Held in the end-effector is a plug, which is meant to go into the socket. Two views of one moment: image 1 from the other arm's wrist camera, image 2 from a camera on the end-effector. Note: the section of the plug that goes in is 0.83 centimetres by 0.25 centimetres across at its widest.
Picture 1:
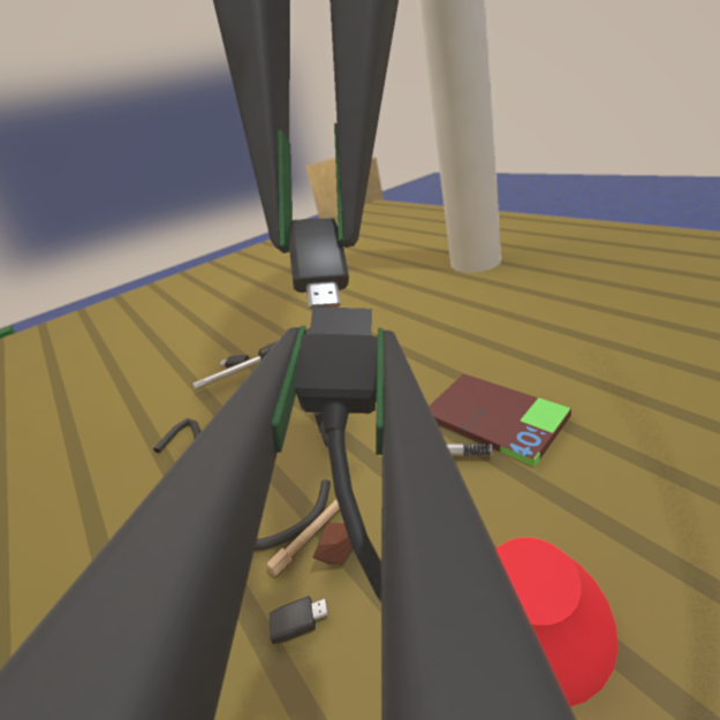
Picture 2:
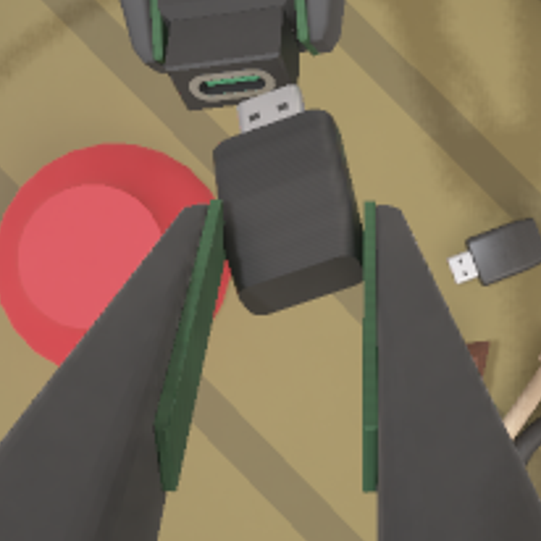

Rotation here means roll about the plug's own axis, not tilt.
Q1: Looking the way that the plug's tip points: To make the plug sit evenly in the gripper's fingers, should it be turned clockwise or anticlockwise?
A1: clockwise
